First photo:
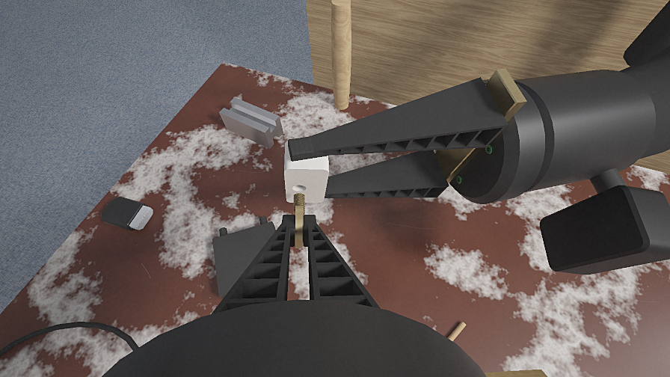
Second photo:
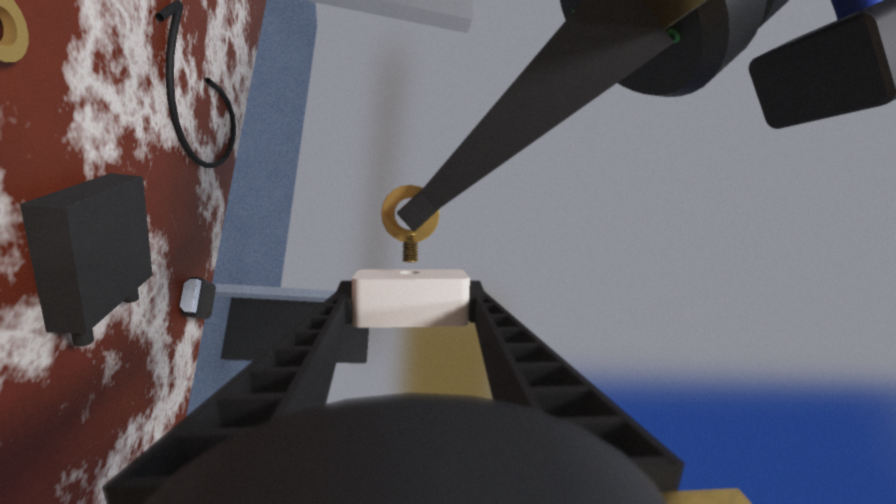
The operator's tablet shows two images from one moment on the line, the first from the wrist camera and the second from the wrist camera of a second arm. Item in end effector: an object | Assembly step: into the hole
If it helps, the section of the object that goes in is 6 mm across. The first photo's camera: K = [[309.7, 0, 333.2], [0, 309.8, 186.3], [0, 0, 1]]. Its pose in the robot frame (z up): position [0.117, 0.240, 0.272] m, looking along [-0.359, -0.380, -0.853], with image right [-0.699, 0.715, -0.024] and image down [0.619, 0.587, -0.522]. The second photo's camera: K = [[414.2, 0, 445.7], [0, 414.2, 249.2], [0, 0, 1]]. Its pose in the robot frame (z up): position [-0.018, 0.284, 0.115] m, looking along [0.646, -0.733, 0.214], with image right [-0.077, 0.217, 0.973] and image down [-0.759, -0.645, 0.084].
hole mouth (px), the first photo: (299, 188)
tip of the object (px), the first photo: (299, 195)
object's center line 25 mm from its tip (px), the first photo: (299, 242)
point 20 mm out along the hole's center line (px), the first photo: (298, 225)
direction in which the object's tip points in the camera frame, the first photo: [-0.05, -0.89, 0.44]
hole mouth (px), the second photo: (409, 272)
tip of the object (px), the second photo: (410, 261)
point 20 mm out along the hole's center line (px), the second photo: (410, 216)
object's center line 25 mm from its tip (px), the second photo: (410, 191)
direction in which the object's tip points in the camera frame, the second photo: [-0.02, 0.99, 0.11]
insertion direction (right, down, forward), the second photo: [-0.01, 0.99, 0.11]
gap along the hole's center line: 4.0 mm
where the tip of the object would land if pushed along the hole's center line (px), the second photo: (410, 272)
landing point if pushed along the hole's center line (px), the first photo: (299, 188)

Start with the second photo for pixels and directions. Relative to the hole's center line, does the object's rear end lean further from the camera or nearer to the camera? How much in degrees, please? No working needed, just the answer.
0 deg
